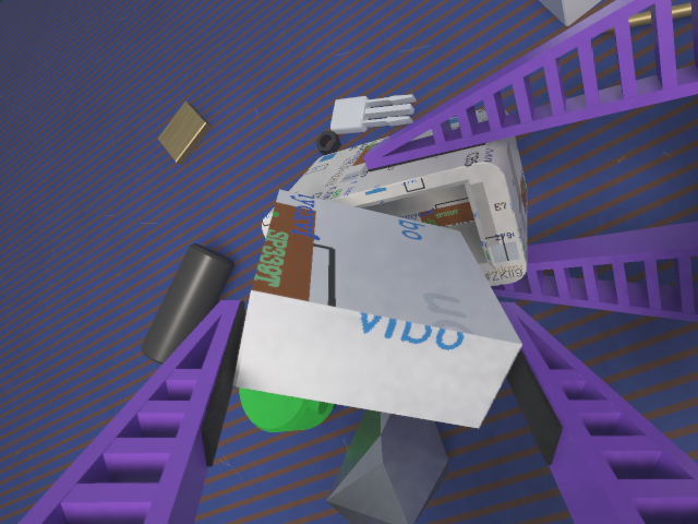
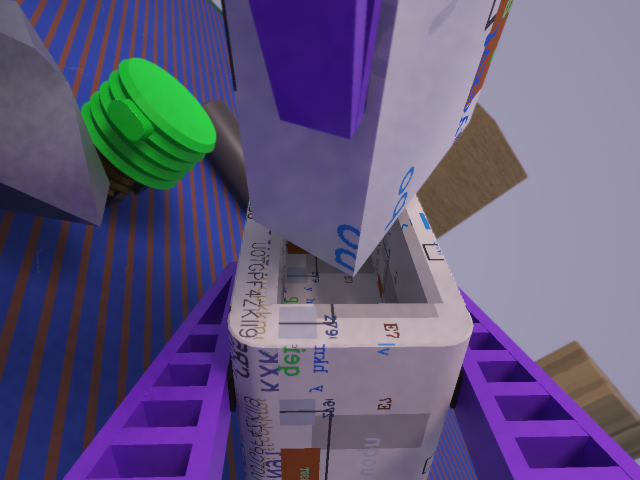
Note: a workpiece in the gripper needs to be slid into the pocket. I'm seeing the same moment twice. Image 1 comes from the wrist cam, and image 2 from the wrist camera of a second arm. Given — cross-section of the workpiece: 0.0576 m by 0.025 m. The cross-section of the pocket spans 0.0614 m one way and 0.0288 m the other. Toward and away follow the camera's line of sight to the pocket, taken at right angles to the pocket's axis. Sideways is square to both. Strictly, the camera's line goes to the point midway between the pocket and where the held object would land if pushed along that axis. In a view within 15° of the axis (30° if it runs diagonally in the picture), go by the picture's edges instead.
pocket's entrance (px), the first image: [385, 245]
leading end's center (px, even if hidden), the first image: [361, 245]
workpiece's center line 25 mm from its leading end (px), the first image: [366, 285]
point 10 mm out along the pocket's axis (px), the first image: [378, 261]
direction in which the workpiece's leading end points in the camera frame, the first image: [-0.03, -0.47, 0.88]
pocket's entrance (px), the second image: [340, 212]
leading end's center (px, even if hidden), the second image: [371, 168]
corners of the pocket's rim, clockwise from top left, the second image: [284, 159], [380, 160], [430, 296], [276, 296]
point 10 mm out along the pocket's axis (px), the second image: [343, 175]
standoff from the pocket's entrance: 10.1 mm
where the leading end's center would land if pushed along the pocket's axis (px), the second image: [367, 205]
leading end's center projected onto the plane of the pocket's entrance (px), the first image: [369, 229]
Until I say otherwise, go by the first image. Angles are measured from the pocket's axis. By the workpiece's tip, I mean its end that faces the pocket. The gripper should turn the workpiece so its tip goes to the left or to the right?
So the tip goes to the right.
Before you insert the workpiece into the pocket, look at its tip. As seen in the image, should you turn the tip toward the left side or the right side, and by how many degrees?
The right side, 15 degrees
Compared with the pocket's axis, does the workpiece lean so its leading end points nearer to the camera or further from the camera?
further
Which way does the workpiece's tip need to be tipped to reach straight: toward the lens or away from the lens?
Toward the lens, by 13°.
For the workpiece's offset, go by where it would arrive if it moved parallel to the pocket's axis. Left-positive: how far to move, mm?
-7.1 mm
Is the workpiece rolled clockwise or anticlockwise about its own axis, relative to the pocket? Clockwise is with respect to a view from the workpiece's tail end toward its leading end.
clockwise
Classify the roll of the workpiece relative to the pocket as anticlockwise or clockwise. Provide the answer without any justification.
clockwise
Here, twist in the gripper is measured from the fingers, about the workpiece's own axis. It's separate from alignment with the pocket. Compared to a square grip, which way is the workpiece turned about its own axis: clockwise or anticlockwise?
clockwise
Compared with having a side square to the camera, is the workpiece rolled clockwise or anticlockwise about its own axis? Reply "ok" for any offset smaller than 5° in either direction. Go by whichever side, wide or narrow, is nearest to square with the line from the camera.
clockwise
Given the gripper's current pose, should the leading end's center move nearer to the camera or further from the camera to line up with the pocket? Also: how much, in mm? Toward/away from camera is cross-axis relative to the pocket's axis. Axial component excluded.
2.8 mm further
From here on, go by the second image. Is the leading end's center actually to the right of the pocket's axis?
yes
